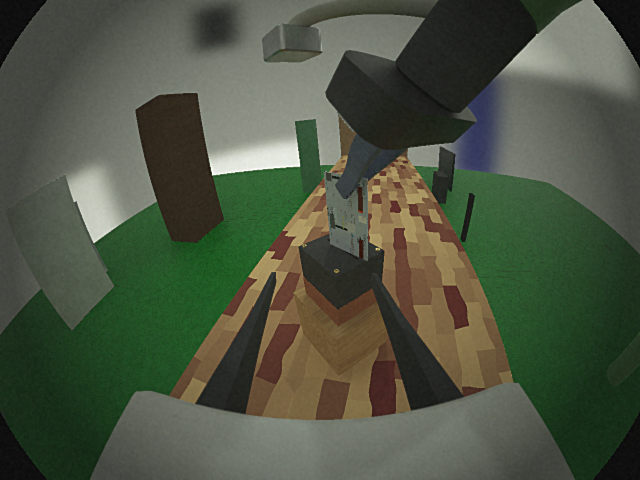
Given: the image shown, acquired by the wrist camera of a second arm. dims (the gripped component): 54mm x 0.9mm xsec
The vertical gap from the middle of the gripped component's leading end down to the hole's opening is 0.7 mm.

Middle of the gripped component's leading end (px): (347, 251)
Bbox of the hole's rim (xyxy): [326, 239, 358, 259]
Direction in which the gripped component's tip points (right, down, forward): [0.10, 0.86, 0.50]
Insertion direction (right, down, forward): [0.09, 0.86, 0.51]
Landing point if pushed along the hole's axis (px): (347, 252)
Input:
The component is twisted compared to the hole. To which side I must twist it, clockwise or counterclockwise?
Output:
Clockwise
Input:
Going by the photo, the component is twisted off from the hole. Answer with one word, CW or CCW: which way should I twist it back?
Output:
CW
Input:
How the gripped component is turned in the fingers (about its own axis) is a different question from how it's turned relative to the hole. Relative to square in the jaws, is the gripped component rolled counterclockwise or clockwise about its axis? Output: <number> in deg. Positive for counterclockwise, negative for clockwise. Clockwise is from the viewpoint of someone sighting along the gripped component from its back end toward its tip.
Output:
6
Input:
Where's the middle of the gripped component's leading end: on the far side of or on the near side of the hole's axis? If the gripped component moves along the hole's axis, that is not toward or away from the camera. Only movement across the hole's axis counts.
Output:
Near side
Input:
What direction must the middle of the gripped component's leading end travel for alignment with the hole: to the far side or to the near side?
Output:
Far side
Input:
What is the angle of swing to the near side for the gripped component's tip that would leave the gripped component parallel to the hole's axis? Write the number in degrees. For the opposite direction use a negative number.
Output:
-1
